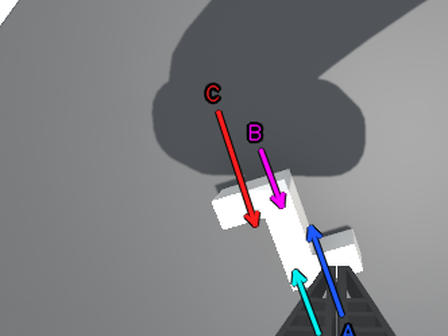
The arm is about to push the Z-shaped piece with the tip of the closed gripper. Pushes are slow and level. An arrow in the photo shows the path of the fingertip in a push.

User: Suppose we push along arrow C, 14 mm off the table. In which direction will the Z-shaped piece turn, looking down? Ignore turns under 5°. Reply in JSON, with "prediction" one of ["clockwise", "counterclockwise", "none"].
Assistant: {"prediction": "counterclockwise"}
